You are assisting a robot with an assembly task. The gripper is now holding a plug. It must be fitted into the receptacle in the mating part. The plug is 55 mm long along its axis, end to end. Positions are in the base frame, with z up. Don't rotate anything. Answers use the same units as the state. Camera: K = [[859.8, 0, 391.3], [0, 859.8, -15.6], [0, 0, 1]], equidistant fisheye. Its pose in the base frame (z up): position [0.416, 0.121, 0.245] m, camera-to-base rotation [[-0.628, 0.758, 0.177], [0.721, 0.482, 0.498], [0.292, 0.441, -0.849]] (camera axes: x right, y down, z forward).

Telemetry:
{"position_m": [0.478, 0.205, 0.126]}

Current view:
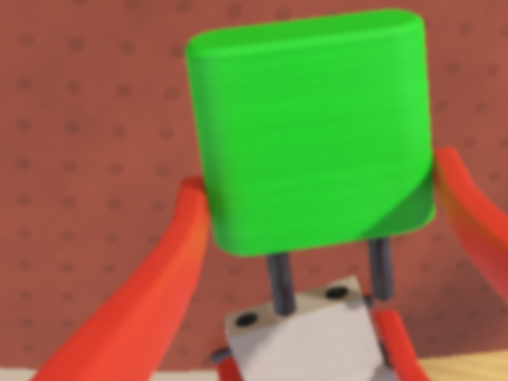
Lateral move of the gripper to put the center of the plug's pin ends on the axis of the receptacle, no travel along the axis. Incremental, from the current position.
[0.008, -0.004, -0.008]
